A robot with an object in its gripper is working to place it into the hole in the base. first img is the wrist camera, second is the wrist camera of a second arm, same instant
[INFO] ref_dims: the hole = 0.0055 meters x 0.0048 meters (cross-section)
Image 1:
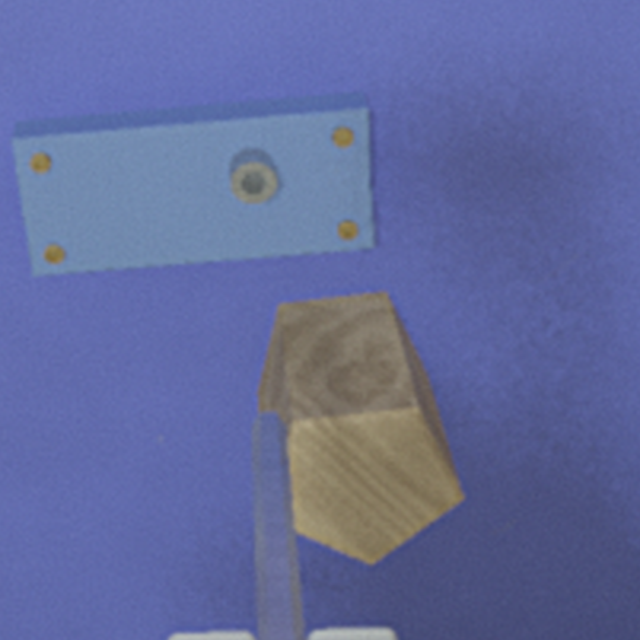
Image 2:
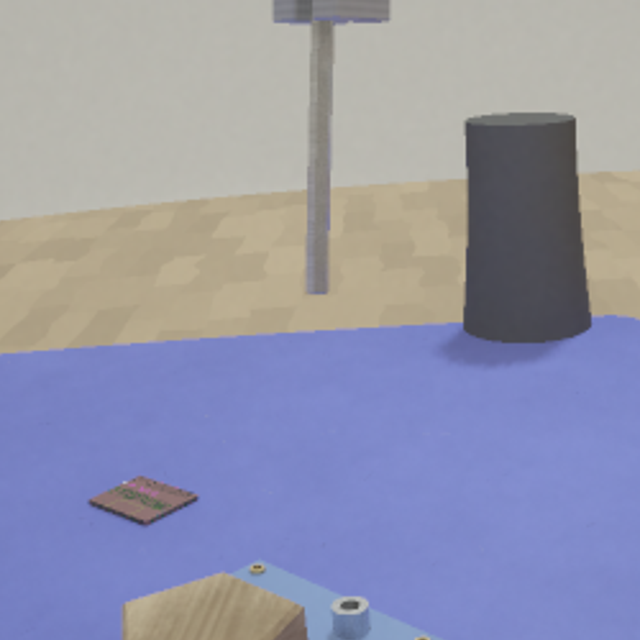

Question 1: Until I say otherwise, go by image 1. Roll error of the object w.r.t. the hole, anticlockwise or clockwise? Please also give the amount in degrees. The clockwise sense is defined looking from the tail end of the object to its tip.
Unclear from this view: somewhere between 10° clockwise and 23° anticlockwise. A closer look or another angle would help.

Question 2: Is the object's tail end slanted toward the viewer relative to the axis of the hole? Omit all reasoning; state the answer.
Yes

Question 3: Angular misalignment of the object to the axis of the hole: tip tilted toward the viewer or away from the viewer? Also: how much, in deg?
9° away
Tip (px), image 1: (268, 425)
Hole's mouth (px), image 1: (253, 183)
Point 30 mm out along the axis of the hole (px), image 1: (261, 257)
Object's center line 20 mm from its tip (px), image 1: (272, 499)
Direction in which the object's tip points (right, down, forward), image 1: [0.04, -0.23, 0.97]
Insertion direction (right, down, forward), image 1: [0.01, -0.38, 0.93]
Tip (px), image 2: (317, 293)
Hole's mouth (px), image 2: (349, 605)
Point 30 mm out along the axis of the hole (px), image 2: (339, 495)
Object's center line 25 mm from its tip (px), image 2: (319, 181)
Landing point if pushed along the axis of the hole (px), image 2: (345, 603)
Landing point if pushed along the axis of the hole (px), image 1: (245, 183)
